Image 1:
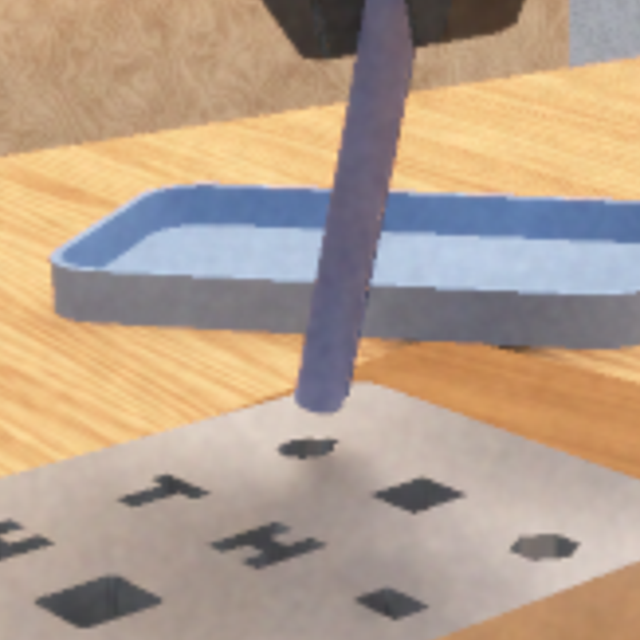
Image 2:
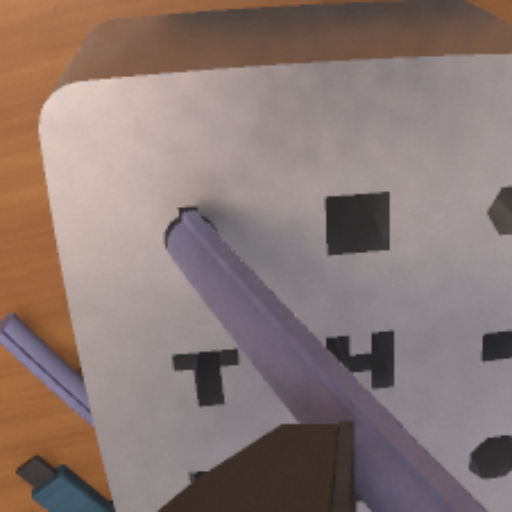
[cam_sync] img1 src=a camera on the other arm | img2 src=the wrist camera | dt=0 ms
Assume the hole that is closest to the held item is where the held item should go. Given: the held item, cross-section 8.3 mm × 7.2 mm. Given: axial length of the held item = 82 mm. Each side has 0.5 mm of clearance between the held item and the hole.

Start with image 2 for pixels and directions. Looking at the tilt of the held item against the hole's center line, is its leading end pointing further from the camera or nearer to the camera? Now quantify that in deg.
2 deg further
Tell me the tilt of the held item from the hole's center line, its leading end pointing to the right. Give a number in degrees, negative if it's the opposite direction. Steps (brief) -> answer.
Leading end at (191, 242)
50 mm back along its center line: (358, 435)
If it were straight, that would be at (198, 476)
The difference has a component of 163.4 px to the right
At about 10.96 px/mm, that's 163.4 / 10.96 = 14.9 mm
Its rear end leans asin(14.9 / 50) = 17° that way, so its leading end points to the left
So: -17
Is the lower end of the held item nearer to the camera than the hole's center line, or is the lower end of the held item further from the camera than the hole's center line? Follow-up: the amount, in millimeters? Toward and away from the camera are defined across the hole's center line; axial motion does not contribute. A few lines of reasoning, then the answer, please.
Image 2: leading end at (191, 242), hole at (191, 239)
Image 1: leading end at (318, 400), hole at (305, 448)
Let g be the gap along the axis, d the offset away from image 2's camera, and s the offset to the right in image 2
s ≈ 0.0 mm
In image 2 it looks 0.5 mm out along the axis: 0.41 g + 0.91 d = 0.5
In image 1 it looks 6.8 mm out along the axis: 0.94 g - 0.18 d - 0.3 s = 6.8
Solving: g = 6.8 mm, d = -2.5 mm
So: 2.5 mm nearer
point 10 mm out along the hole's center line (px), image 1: (302, 382)
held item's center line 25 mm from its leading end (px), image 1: (347, 248)
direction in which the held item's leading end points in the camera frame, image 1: [-0.21, 0.85, 0.49]
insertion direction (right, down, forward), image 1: [0.01, 0.95, 0.30]
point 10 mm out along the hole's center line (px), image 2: (191, 269)
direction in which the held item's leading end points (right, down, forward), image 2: [-0.50, -0.36, 0.79]
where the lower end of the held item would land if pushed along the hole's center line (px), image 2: (191, 223)
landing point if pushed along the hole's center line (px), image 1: (320, 444)
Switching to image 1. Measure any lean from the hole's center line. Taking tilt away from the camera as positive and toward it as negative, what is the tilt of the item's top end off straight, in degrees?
-14°
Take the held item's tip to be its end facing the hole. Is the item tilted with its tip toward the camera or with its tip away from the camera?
It's tilted 14° with its tip away from the camera.
